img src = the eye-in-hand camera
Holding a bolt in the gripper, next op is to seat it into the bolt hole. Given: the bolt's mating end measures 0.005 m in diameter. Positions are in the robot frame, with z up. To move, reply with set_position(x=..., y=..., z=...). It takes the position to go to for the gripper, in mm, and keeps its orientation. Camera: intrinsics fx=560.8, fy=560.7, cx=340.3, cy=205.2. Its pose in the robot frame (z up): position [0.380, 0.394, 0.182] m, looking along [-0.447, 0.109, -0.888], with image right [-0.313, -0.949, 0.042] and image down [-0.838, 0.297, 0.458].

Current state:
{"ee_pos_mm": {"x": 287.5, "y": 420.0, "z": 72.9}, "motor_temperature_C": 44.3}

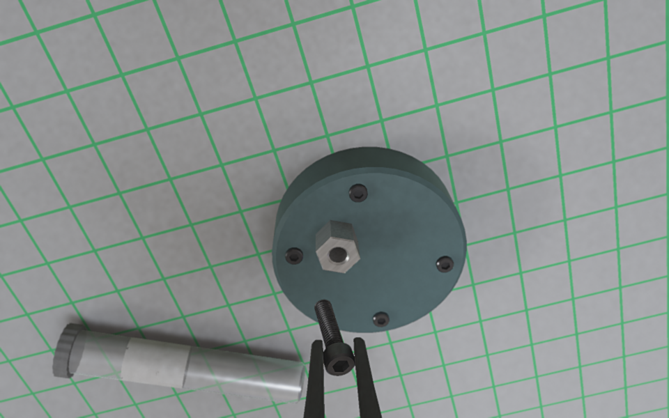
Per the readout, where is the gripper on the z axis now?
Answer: 72.9
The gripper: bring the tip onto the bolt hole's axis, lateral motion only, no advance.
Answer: set_position(x=286.1, y=414.9, z=72.9)
